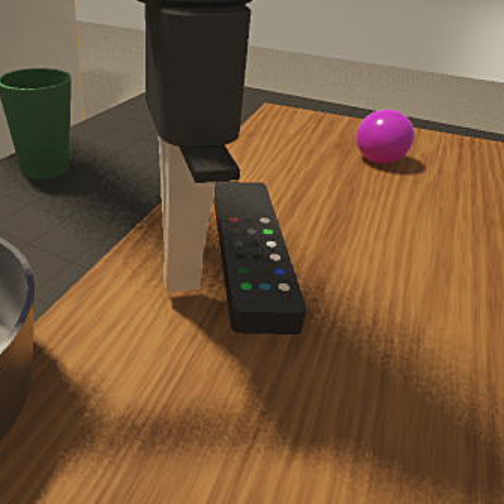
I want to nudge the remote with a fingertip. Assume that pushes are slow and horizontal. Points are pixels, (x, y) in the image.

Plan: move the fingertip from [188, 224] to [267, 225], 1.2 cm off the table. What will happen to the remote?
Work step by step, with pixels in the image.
In the image, it goes mostly right.
The center of mass is at [251, 244].
The push's line passes above the center of mass.
Pushing right, above the center of mass, turns it clockwise.
Answer: It slides, and turns clockwise by about 30° (seen from above).
